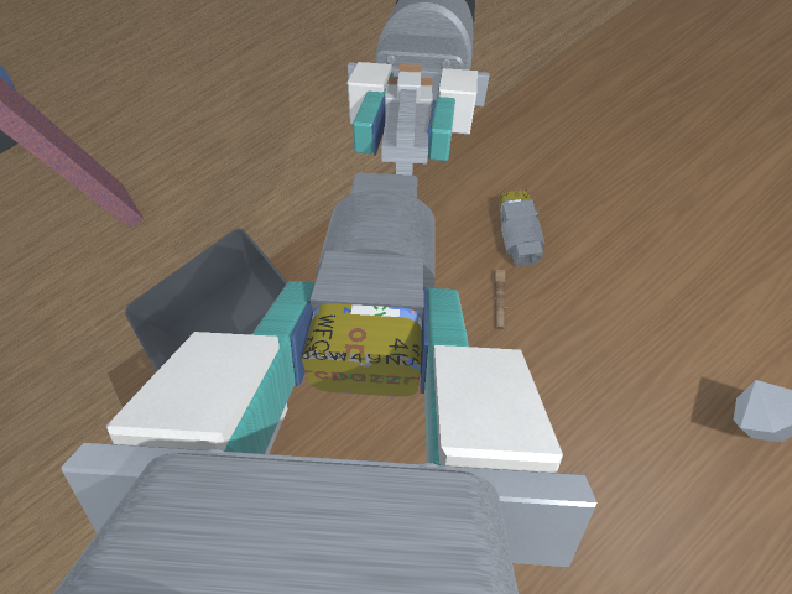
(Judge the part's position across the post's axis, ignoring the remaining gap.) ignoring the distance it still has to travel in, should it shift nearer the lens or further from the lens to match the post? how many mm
nearer the lens, 3.5 mm
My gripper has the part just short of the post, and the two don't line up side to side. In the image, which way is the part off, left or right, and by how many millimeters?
Left, 6.5 mm
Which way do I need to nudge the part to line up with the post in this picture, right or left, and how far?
Right, 6.5 mm
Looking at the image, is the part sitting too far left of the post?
Yes
